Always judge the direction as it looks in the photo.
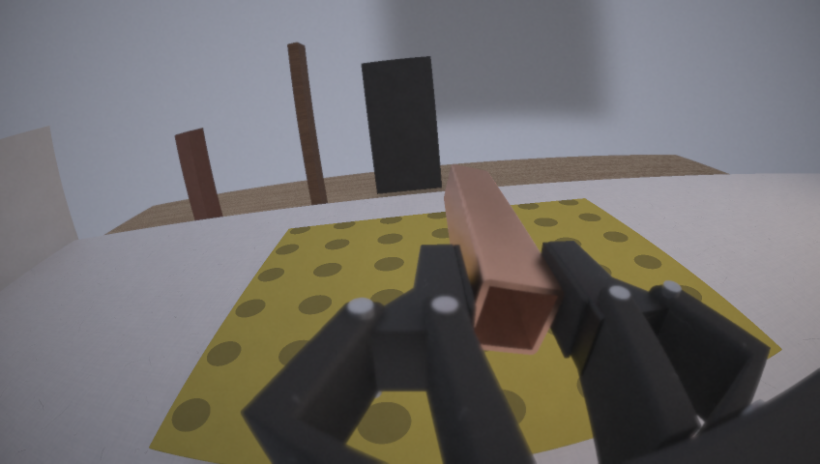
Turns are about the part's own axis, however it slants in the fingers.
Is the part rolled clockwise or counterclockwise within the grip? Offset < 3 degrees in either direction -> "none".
Clockwise

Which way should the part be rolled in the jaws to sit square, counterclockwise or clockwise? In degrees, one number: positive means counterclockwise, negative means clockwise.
11
